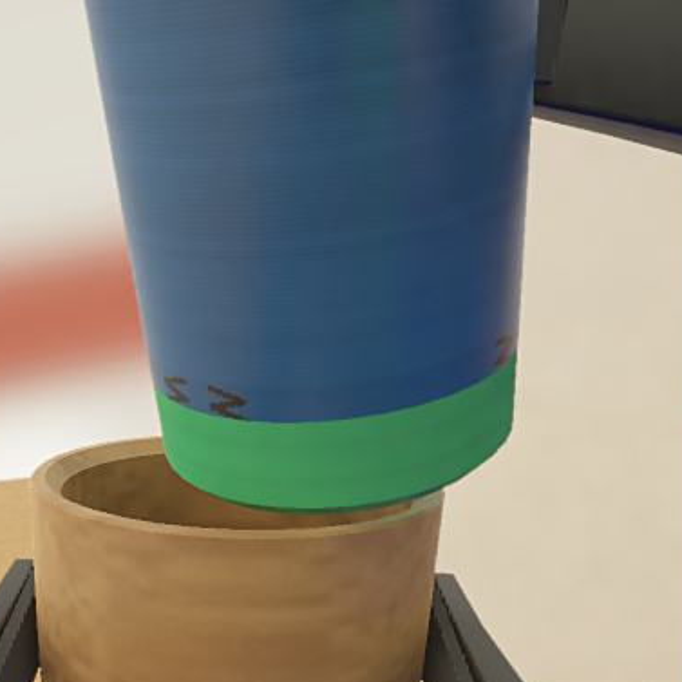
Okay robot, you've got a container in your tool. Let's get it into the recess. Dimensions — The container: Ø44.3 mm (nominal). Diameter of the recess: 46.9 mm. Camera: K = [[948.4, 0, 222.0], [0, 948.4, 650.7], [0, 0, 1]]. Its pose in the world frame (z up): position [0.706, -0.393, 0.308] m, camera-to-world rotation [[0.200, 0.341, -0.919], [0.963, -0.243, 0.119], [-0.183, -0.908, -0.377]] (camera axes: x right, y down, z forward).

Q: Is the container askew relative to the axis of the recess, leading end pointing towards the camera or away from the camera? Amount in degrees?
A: 14° away

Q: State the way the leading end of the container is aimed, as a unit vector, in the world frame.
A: [-0.25, 0.00, -0.97]

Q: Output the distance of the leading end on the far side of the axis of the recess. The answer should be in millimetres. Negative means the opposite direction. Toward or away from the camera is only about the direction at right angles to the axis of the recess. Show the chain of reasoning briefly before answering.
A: Leading end at [335, 437], recess at [237, 474]
Gap along the axis ≈ 5.6 mm
Pushed straight in, it lands at [332, 479]
Its miss has a component of 1.1 px towards the camera
Scale that way ≈ 1.79 px/mm
Offset = 1.1 / 1.79 = 0.6 mm
Answer: -0.6

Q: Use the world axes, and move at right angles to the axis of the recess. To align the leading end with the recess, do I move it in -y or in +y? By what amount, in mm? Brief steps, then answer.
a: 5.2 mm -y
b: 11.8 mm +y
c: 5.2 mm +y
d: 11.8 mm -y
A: Move right ≈ -12.7 mm, along [0.27, 0.94, -0.21]
Move away from the camera ≈ 0.6 mm, along [-0.96, 0.28, 0.01]
y: -12.7 × 0.94 + 0.6 × 0.28 = -11.8 mm
Answer: d

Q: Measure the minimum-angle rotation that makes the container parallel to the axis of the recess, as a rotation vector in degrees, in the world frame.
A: [-11, -10, 3]

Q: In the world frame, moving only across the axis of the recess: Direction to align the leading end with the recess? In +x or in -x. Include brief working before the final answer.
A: Move right ≈ -12.7 mm, along [0.27, 0.94, -0.21]
Move away from the camera ≈ 0.6 mm, along [-0.96, 0.28, 0.01]
x: -12.7 × 0.27 + 0.6 × -0.96 = -4.0 mm
Answer: -x

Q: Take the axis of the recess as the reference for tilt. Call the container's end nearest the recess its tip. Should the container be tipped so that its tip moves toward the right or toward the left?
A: Its tip should move toward the left.
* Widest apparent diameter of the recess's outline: 353 px
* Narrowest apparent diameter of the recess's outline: 85 px
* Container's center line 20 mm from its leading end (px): [325, 280]
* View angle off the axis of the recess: 76°
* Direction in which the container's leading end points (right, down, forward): [0.13, 0.79, 0.60]
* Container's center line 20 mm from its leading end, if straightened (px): [347, 272]
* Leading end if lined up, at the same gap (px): [238, 432]
